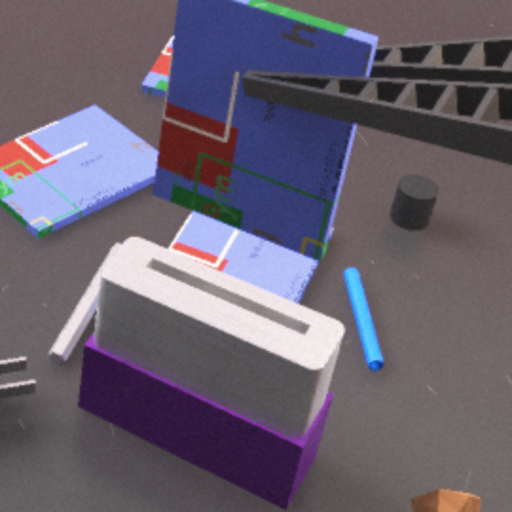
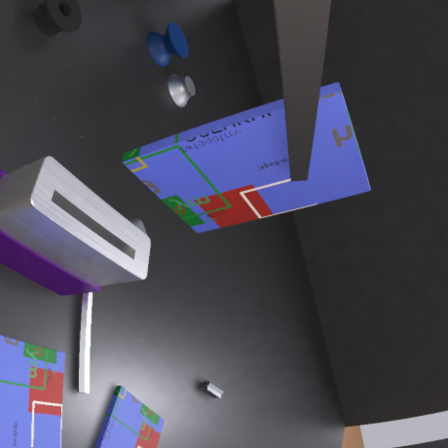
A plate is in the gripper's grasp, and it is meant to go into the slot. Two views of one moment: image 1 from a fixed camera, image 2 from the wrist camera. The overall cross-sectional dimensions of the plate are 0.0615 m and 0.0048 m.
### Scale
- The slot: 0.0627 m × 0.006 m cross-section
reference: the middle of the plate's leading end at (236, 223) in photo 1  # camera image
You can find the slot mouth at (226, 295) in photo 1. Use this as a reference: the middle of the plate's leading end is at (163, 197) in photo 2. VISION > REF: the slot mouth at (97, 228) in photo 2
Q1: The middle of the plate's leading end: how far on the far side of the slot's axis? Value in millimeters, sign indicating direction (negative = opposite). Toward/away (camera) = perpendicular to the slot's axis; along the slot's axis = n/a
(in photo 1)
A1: -6.9
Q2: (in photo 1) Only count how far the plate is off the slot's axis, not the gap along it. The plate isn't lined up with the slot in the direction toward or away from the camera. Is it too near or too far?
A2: Too near
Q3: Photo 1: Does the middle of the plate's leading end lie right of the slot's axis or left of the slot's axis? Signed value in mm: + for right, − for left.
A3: -1.2
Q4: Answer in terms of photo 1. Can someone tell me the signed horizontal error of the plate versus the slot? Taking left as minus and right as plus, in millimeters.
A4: -1.2 mm
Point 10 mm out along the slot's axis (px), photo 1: (230, 275)
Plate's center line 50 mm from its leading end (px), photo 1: (258, 107)
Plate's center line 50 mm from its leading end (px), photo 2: (268, 168)
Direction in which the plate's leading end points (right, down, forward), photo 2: [-0.92, 0.25, 0.29]
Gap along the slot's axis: 40.1 mm
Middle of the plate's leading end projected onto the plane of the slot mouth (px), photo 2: (98, 215)
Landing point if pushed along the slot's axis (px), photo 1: (220, 307)
